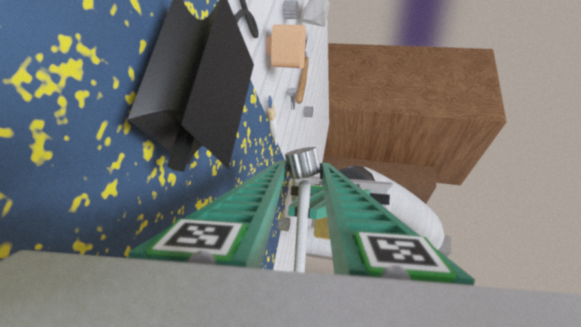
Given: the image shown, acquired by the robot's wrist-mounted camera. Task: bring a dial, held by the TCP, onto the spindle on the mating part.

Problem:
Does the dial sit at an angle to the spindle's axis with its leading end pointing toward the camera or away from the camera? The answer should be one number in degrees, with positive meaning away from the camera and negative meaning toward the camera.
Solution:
0
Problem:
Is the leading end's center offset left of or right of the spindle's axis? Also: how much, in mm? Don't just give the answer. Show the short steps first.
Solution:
Leading end at (305, 174), spindle at (304, 181)
Gap along the axis ≈ 4.6 mm
Pushed straight on, it lands at (304, 182)
Its miss has a component of 0.1 px right
Scale that way ≈ 1.82 px/mm
Offset = 0.1 / 1.82 = 0.1 mm
Answer: right, 0.1 mm
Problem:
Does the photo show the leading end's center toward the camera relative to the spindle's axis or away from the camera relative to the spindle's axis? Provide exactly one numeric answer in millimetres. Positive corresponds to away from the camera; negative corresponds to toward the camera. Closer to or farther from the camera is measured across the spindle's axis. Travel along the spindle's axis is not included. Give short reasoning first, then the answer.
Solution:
Leading end at (305, 174), spindle at (304, 181)
Gap along the axis ≈ 4.6 mm
Pushed straight on, it lands at (304, 182)
Its miss has a component of 1.2 px toward the camera
Scale that way ≈ 0.5 px/mm
Offset = 1.2 / 0.5 = 2.4 mm
Answer: -2.4
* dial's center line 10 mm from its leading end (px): (301, 156)
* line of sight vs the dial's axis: 76 deg
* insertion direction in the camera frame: [-0.05, 0.97, 0.22]
